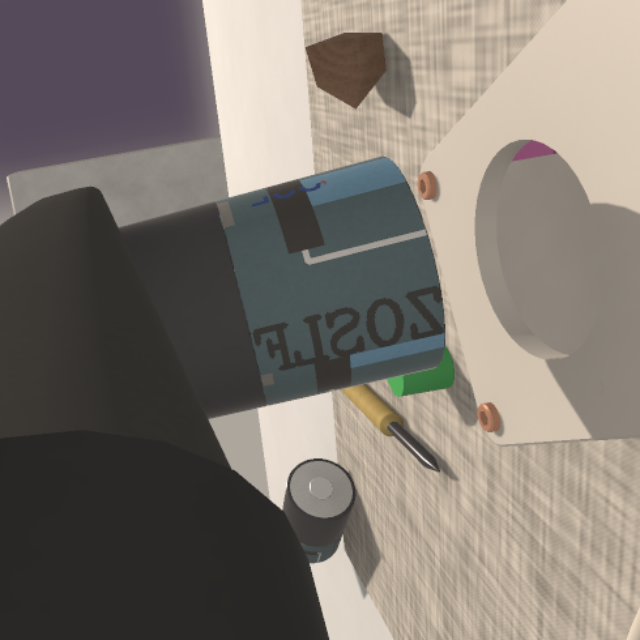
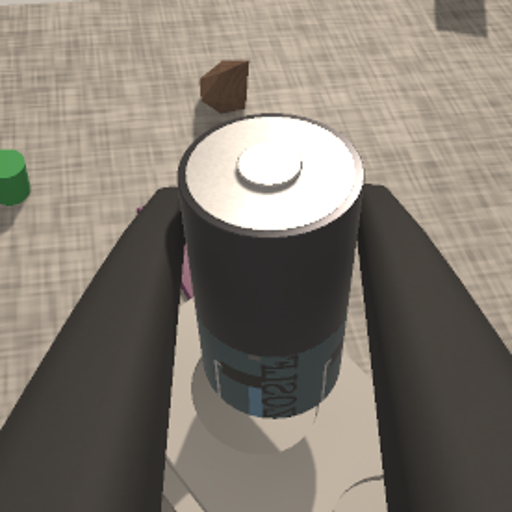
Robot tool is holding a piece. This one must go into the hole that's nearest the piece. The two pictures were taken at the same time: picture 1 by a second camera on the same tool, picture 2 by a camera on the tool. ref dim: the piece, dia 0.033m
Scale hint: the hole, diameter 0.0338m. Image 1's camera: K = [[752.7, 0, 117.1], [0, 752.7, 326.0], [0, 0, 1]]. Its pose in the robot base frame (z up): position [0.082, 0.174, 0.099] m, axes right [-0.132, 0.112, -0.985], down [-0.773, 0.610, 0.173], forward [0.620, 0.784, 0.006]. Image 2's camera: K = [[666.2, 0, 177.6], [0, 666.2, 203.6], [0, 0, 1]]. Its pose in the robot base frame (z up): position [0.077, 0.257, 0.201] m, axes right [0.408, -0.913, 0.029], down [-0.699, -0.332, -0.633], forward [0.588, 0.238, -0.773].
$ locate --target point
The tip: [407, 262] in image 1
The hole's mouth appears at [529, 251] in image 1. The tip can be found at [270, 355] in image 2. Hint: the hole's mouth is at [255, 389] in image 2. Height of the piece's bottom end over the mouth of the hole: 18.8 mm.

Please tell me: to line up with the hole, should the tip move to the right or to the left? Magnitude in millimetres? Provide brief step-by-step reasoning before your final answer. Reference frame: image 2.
Tip at [270, 355], hole at [255, 389]
Gap along the axis ≈ 18.8 mm
Pushed straight in, it lands at [261, 388]
Its miss has a component of 5.4 px to the right
Scale that way ≈ 3.87 px/mm
Offset = 5.4 / 3.87 = 1.4 mm
=> left, 1.4 mm

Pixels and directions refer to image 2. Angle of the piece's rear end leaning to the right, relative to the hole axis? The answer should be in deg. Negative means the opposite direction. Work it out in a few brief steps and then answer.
Tip at [270, 355]
50 mm back along its center line: [269, 211]
If it were straight, that would be at [307, 231]
The difference has a component of 42.7 px to the left
At about 5.44 px/mm, that's 42.7 / 5.44 = 7.8 mm
Its rear end leans asin(7.8 / 50) = 9° that way, so its tip points to the right
=> -9

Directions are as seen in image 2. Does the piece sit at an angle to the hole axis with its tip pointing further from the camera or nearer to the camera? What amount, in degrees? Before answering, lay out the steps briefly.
Tip at [270, 355]
50 mm back along its center line: [269, 211]
If it were straight, that would be at [307, 231]
The difference has a component of 10.9 px further from the camera
At about 4.16 px/mm, that's 10.9 / 4.16 = 2.6 mm
Its rear end leans asin(2.6 / 50) = 3° that way, so its tip points nearer to the camera
=> nearer, 3°
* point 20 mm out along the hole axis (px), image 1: [400, 274]
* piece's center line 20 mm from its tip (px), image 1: [277, 294]
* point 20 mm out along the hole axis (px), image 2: [264, 354]
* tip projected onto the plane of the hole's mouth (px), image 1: [529, 240]
